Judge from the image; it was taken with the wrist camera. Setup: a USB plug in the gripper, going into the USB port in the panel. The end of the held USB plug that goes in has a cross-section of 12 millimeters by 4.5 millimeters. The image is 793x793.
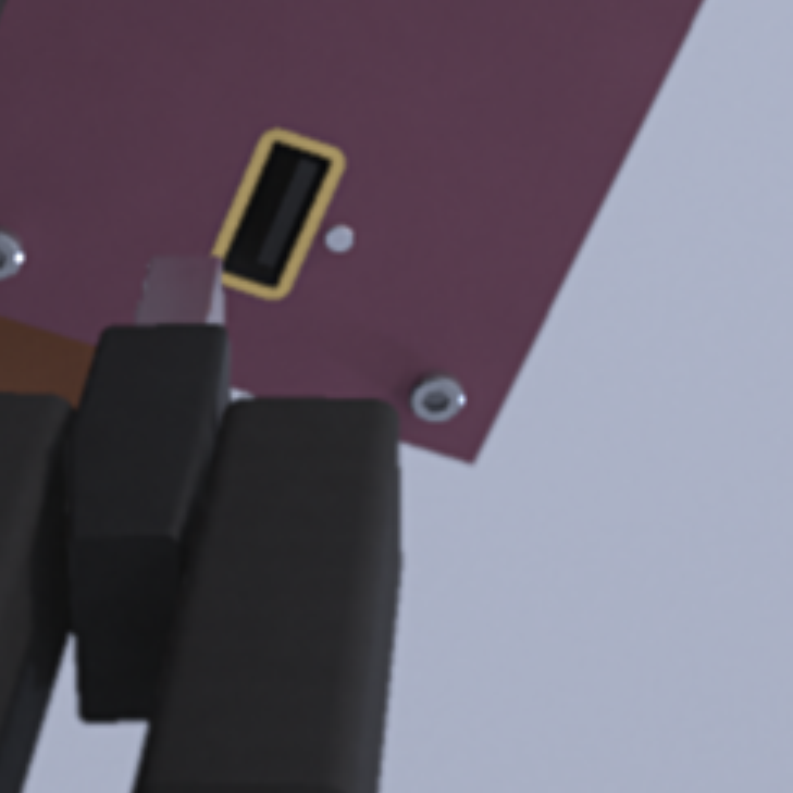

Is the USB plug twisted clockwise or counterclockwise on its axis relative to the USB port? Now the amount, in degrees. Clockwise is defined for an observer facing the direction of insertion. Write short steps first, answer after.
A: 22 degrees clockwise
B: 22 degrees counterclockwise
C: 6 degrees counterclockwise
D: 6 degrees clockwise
Across its tip, its midline runs from (154, 341) to (224, 339)
Matched to the USB port, that would run from (156, 328) to (222, 351)
So it's rolled about 22° counterclockwise
So: B

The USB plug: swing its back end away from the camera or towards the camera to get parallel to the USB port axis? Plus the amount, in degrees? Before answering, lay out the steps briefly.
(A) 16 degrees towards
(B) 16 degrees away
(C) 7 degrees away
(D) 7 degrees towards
Tip at (189, 340)
30 mm back along its center line: (130, 615)
If it were straight, that would be at (123, 678)
The difference has a component of 59.9 px towards the camera
At about 15.78 px/mm, that's 59.9 / 15.78 = 3.8 mm
Its back end leans asin(3.8 / 30) = 7° that way, so its tip points away from the camera
So: C

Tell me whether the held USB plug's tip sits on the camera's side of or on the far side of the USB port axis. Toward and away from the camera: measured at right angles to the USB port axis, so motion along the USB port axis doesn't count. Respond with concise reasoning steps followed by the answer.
Tip at (189, 340), USB port at (275, 215)
Gap along the axis ≈ 21.7 mm
Pushed straight in, it lands at (221, 174)
Its miss has a component of 32.9 px towards the camera
Scale that way ≈ 11.62 px/mm
Offset = 32.9 / 11.62 = 2.8 mm
So: camera's side

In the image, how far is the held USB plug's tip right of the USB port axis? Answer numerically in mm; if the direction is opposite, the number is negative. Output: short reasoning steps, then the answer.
Tip at (189, 340), USB port at (275, 215)
Gap along the axis ≈ 21.7 mm
Pushed straight in, it lands at (221, 174)
Its miss has a component of 59.6 px left
Scale that way ≈ 13.37 px/mm
Offset = 59.6 / 13.37 = 4.5 mm
So: -4.5

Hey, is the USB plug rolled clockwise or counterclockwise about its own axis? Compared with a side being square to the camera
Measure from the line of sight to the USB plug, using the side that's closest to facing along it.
counterclockwise

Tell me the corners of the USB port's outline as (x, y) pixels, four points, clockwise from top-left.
(274, 138), (334, 159), (276, 290), (217, 270)

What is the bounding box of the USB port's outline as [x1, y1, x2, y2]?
[217, 138, 334, 290]

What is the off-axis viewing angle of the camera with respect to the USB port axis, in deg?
31 degrees

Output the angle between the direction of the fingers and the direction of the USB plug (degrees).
11 degrees

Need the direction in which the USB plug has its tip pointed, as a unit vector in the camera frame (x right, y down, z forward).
[-0.08, -0.24, 0.97]

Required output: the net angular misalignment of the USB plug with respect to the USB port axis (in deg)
7 degrees
